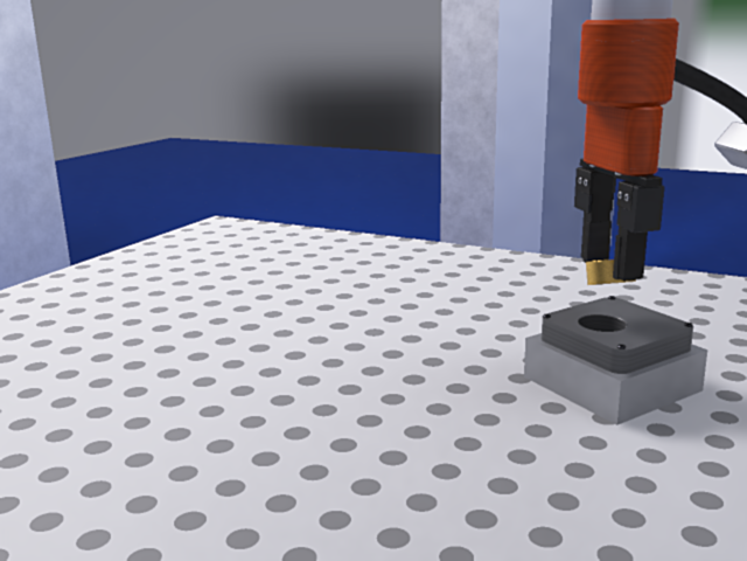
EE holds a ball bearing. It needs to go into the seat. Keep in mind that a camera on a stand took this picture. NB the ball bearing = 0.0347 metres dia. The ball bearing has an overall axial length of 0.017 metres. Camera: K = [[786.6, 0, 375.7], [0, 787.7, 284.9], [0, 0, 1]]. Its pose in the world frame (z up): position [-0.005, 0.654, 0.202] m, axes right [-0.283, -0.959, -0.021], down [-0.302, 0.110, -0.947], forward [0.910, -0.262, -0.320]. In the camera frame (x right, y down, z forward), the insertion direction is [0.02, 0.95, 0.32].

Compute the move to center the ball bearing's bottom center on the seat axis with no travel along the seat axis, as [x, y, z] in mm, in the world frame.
[0.3, 5.0, 0.0]
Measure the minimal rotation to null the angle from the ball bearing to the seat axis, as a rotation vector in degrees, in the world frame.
[-2, -20, 0]
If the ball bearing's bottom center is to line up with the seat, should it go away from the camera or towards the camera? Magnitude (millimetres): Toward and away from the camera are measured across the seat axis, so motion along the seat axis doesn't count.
Hard to tell from this view: somewhere between 6.0 mm towards and 5.0 mm away. A closer look or another angle would help.
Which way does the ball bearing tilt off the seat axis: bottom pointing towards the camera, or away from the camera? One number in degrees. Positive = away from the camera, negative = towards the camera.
-18
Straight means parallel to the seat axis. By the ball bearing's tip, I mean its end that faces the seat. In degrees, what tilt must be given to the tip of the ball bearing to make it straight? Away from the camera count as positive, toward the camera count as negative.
+18°
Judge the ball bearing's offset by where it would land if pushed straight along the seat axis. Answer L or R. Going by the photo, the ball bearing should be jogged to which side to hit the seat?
L
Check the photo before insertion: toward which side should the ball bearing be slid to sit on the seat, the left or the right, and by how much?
The left, 4.4 mm
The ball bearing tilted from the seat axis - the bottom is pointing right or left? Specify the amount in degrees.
9° right
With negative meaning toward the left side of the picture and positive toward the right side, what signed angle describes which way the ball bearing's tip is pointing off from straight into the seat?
+9°
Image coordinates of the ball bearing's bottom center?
[611, 283]
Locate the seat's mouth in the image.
[602, 322]
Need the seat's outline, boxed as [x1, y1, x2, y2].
[578, 314, 626, 331]
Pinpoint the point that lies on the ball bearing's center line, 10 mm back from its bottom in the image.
[610, 270]
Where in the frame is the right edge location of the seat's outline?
[626, 324]
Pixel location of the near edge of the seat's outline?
[601, 331]
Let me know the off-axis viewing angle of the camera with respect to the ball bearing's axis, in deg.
90
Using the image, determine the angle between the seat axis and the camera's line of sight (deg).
69
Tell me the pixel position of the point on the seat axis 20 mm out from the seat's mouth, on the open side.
[604, 297]
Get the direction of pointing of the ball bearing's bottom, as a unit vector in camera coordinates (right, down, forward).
[0.08, 1.00, -0.02]
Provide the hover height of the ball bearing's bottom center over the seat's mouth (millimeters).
30.6
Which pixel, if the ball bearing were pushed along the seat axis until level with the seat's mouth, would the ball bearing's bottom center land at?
[608, 322]
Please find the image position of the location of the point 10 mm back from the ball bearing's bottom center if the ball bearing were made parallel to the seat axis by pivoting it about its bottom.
[612, 270]
